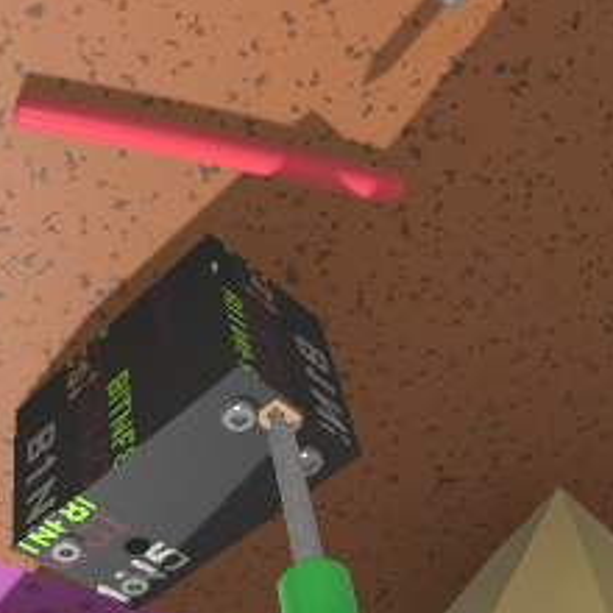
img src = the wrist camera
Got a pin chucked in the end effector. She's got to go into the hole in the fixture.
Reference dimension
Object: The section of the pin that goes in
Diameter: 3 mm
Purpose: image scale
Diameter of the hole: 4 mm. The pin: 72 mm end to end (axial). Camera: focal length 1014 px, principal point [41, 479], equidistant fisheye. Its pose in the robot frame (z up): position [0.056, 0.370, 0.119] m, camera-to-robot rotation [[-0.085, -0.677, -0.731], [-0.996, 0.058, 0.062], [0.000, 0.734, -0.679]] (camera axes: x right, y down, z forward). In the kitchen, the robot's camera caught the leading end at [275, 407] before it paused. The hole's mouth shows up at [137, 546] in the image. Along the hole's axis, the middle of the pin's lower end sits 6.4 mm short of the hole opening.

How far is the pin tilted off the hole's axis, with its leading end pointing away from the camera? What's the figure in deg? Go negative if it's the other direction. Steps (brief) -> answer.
Leading end at [275, 407]
20 mm back along its center line: [305, 541]
If it were straight, that would be at [305, 541]
The difference has a component of 0.0 px away from the camera
At about 6.02 px/mm, that's 0.0 / 6.02 = 0.0 mm
Its rear end leans asin(0.0 / 20) = 0° that way
=> 0
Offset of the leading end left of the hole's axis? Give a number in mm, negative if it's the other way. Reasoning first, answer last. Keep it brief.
Leading end at [275, 407], hole at [137, 546]
Gap along the axis ≈ 6.4 mm
Pushed straight in, it lands at [266, 371]
Its miss has a component of 152.6 px right
Scale that way ≈ 7.62 px/mm
Offset = 152.6 / 7.62 = 20.0 mm
=> -20.0
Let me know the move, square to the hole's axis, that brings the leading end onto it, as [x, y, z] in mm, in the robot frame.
[-31.9, 16.2, 0.0]
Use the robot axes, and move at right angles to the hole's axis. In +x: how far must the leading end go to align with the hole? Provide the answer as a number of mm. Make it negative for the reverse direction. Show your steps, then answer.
Move right ≈ -20.0 mm, along [0.12, -0.99, 0.00]
Move away from the camera ≈ 29.6 mm, along [-0.99, -0.12, 0.00]
x: -20.0 × 0.12 + 29.6 × -0.99 = -31.7 mm
=> -31.7
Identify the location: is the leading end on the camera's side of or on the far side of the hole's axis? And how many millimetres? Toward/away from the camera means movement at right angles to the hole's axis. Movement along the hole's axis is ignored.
29.6 mm to the camera's side
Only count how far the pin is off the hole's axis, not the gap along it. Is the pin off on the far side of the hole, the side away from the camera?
No
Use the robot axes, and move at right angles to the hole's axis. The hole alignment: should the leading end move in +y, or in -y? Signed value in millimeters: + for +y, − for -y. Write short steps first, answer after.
Move right ≈ -20.0 mm, along [0.12, -0.99, 0.00]
Move away from the camera ≈ 29.6 mm, along [-0.99, -0.12, 0.00]
y: -20.0 × -0.99 + 29.6 × -0.12 = 16.2 mm
=> 16.2
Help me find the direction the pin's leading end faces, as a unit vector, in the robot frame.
[0.00, 0.00, -1.00]
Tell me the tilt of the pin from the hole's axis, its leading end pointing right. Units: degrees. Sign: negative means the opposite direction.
0
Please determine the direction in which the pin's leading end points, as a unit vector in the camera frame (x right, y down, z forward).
[0.00, -0.73, 0.68]
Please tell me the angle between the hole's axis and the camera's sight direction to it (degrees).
51
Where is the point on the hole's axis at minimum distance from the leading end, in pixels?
[139, 582]
